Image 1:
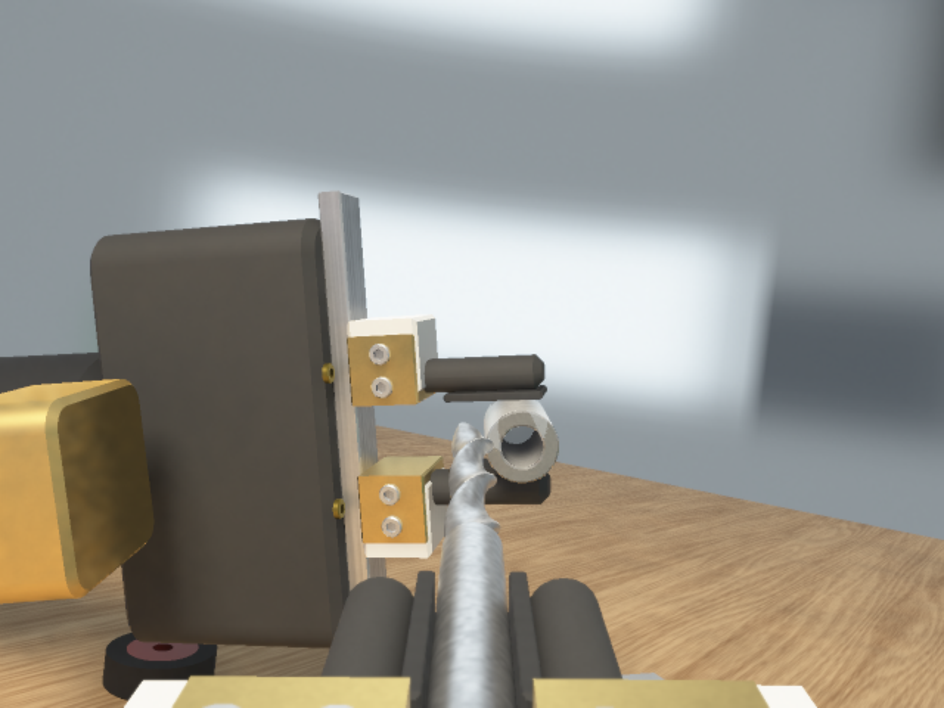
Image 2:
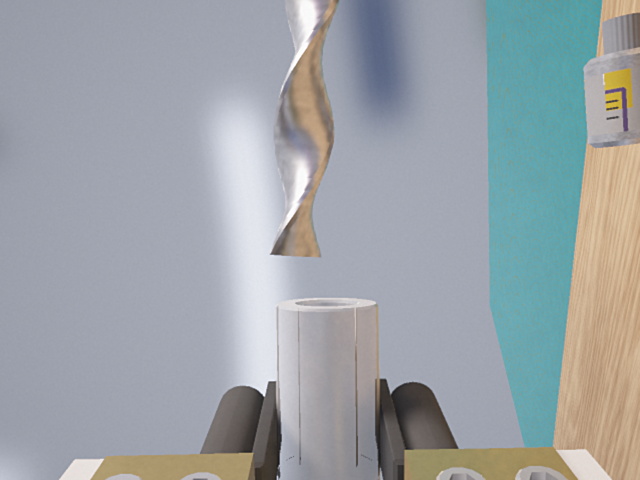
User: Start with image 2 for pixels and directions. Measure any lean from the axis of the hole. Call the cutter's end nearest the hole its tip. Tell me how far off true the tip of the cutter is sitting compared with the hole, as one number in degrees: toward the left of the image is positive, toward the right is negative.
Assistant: 4.3°
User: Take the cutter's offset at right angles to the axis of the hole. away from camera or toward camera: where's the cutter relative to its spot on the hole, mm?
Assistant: toward camera, 11 mm
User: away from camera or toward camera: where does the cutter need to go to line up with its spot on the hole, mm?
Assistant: away from camera, 11 mm
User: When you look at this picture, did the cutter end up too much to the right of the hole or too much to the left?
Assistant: left
